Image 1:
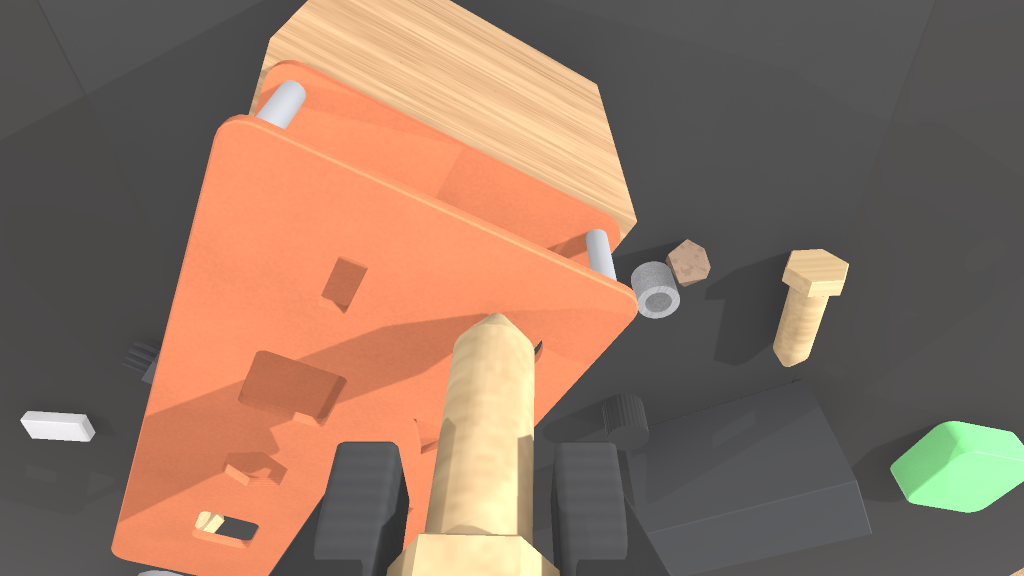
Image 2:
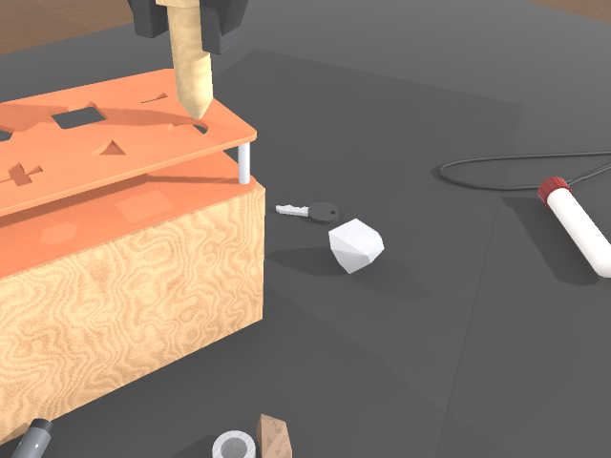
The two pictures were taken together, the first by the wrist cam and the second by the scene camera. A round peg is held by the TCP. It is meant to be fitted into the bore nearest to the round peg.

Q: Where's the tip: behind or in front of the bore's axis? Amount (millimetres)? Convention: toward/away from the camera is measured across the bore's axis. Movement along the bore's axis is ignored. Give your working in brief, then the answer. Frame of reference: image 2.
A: Image 2: tip at (197, 117), bore at (187, 128)
Image 1: tip at (496, 320), bore at (501, 347)
Let g be the gap along the axis, d the offset away from image 2's camera, and s the offset to the right in image 2
s ≈ 4.3 mm
In image 2 it looks 4.8 mm out along the axis: 0.88 g + 0.47 d = 4.8
In image 1 it looks -5.3 mm out along the axis: 0.71 g - 0.57 d - 0.42 s = -5.3
Solving: g = 1.3 mm, d = 7.8 mm
=> 7.8 mm behind
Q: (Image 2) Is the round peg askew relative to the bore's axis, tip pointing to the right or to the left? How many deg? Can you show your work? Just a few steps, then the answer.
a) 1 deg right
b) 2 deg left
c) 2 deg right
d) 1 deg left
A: Tip at (197, 117)
30 mm back along its center line: (190, 50)
If it were straight, that would be at (193, 50)
The difference has a component of 2.4 px to the left
At about 2.49 px/mm, that's 2.4 / 2.49 = 1.0 mm
Its tail end leans asin(1.0 / 30) = 2° that way, so its tip points to the right
=> c
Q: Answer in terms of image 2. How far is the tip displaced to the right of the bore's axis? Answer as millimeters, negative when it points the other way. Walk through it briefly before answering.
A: Tip at (197, 117), bore at (187, 128)
Gap along the axis ≈ 1.3 mm
Pushed straight in, it lands at (197, 119)
Its miss has a component of 10.1 px to the right
Scale that way ≈ 2.34 px/mm
Offset = 10.1 / 2.34 = 4.3 mm
=> +4.3
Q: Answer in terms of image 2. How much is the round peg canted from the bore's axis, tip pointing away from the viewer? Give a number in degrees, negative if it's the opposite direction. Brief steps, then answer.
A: Tip at (197, 117)
30 mm back along its center line: (190, 50)
If it were straight, that would be at (193, 50)
The difference has a component of 0.6 px away from the viewer
At about 0.92 px/mm, that's 0.6 / 0.92 = 0.7 mm
Its tail end leans asin(0.7 / 30) = 1° that way, so its tip points toward the viewer
=> -1
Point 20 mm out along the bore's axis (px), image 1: (500, 425)
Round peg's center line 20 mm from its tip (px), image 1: (490, 399)
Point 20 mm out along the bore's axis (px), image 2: (184, 84)
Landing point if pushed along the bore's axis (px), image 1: (496, 316)
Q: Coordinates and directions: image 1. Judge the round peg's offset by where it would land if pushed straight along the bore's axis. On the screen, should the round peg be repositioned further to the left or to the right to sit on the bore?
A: It should be repositioned further to the right.
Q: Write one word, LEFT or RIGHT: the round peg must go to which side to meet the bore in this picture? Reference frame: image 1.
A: RIGHT
